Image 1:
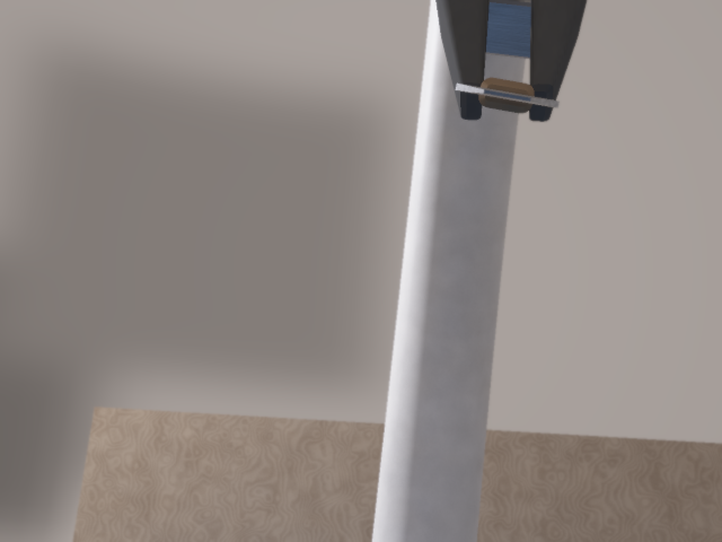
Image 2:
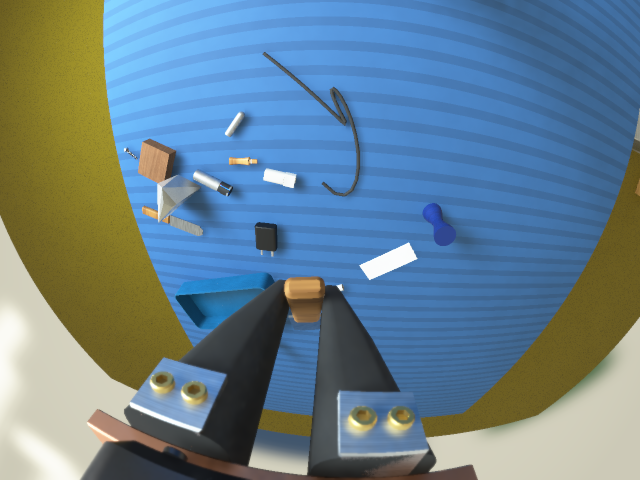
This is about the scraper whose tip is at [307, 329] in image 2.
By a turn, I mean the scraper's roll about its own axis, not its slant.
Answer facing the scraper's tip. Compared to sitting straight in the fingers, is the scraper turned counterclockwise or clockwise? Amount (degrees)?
clockwise, 9 deg

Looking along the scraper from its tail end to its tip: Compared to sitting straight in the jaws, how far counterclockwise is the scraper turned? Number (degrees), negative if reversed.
9
